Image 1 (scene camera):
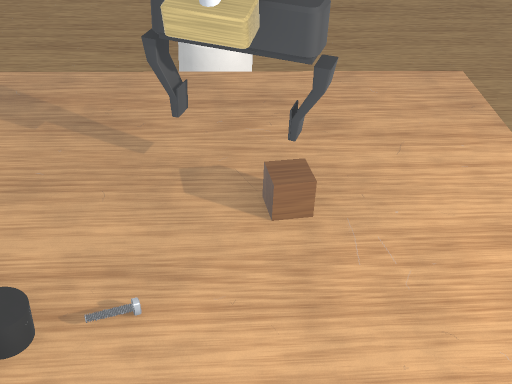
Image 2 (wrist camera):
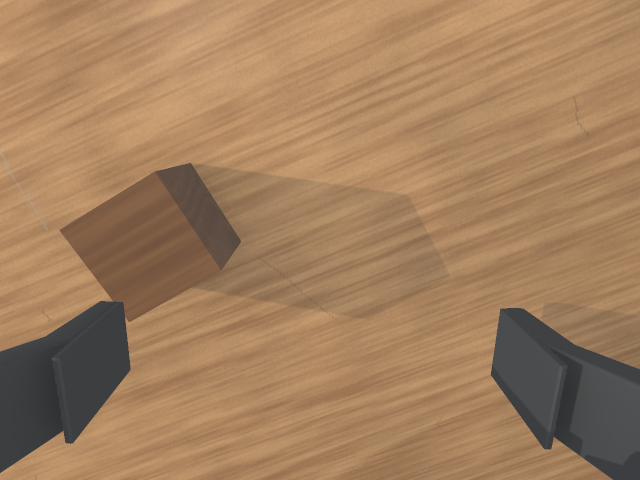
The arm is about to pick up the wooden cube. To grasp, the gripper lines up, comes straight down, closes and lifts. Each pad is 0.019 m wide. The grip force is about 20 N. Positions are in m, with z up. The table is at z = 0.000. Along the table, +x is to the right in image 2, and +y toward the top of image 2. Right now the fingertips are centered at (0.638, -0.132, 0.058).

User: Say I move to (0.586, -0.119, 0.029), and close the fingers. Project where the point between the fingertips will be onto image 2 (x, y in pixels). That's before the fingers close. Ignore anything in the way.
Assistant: (147, 253)

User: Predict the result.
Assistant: It's held firmly, and lifts cleanly.

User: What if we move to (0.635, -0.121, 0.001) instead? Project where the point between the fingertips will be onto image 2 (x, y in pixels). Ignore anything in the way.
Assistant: (306, 238)

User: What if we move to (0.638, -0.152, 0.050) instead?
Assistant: (313, 387)

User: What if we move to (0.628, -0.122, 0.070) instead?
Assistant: (267, 323)

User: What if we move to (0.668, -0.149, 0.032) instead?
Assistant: (408, 347)

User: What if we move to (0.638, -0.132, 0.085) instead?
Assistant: (311, 410)

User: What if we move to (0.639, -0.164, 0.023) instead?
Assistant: (316, 371)

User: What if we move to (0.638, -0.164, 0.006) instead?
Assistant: (314, 346)
